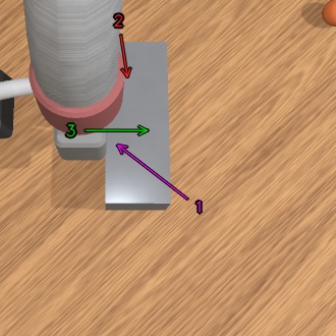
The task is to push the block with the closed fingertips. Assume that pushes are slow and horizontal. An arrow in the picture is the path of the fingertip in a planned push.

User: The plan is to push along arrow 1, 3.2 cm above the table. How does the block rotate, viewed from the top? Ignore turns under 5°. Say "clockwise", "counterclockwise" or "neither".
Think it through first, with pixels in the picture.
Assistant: The push goes from (187, 198) to (117, 145).
In the picture, it goes mostly left.
The center of mass is at (135, 126).
The push's line passes below the center of mass.
Pushing left, below the center of mass, turns it clockwise.
Answer: clockwise
